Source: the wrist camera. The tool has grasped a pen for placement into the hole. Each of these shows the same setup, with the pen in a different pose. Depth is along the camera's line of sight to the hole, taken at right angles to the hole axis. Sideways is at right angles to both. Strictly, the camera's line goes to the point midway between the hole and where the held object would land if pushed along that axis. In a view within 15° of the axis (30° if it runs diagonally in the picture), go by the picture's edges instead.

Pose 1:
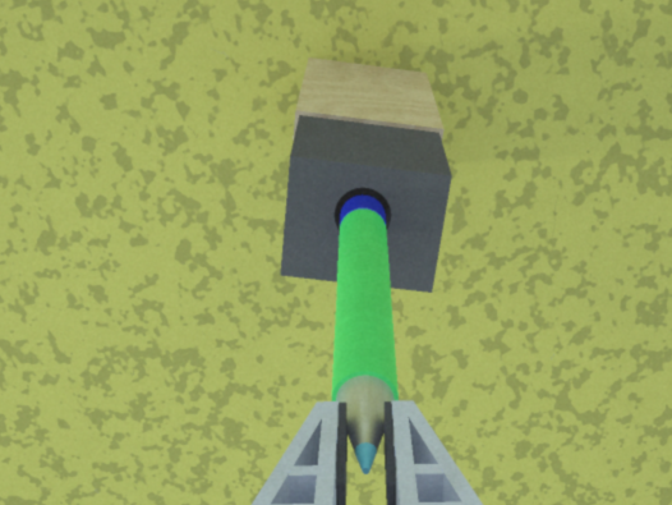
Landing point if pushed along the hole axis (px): [362, 215]

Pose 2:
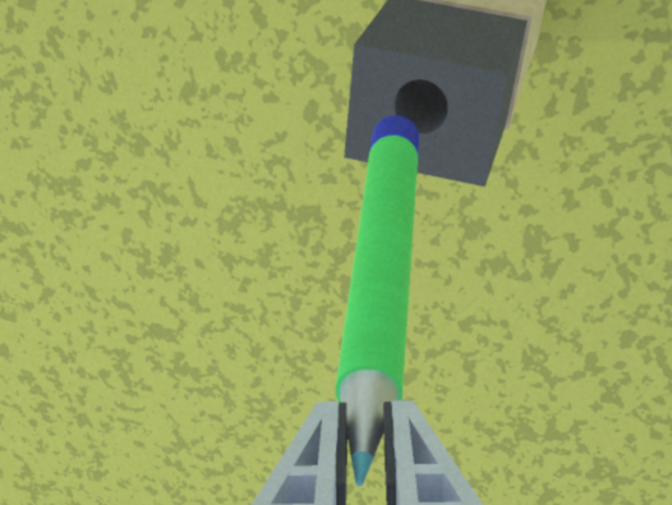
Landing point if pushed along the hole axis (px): [418, 93]

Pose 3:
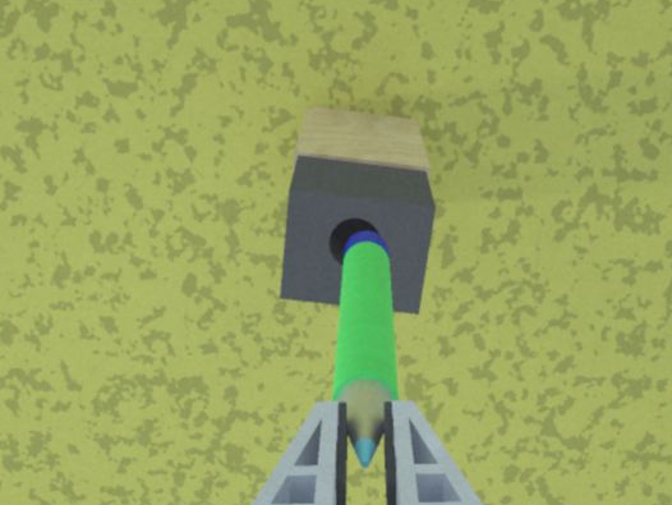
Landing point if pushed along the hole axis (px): [366, 229]

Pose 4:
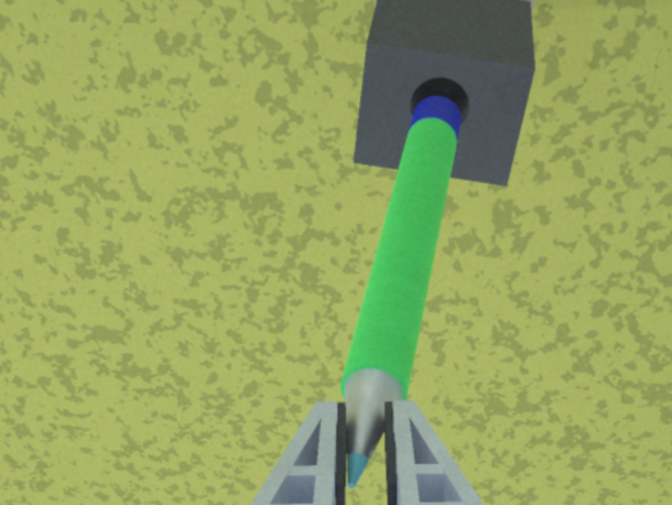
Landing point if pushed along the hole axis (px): [439, 97]

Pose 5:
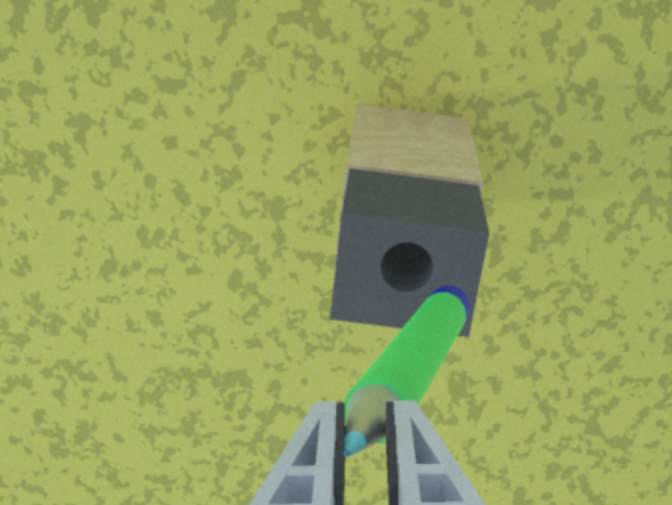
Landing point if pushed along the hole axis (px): [446, 279]

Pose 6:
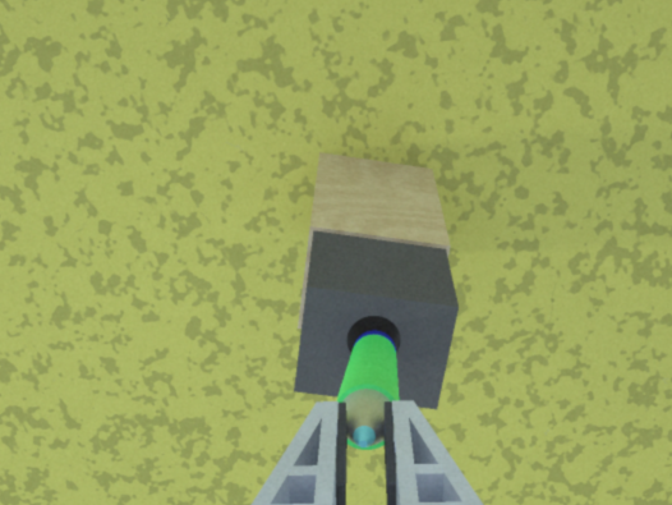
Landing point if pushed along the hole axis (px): [374, 346]

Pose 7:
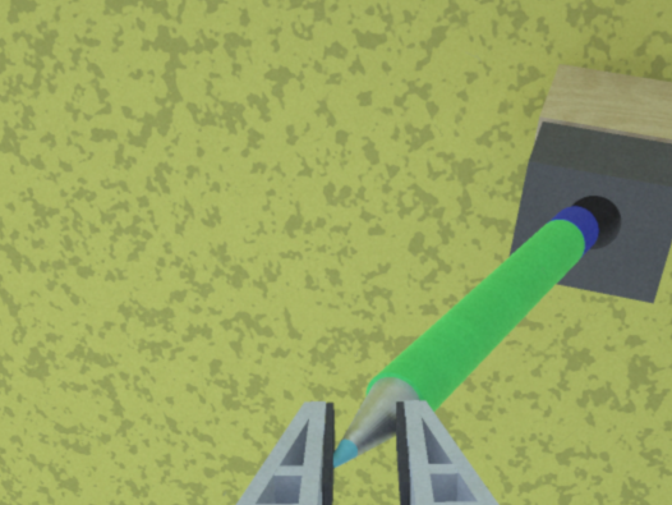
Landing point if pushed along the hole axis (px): [580, 203]

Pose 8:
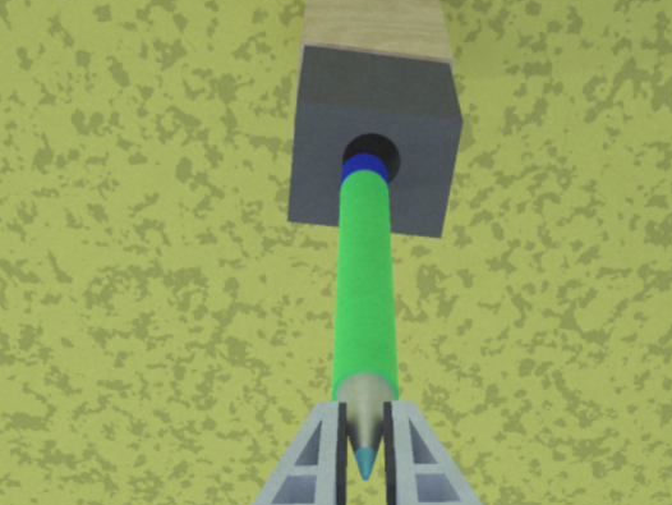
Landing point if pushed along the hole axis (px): [364, 170]
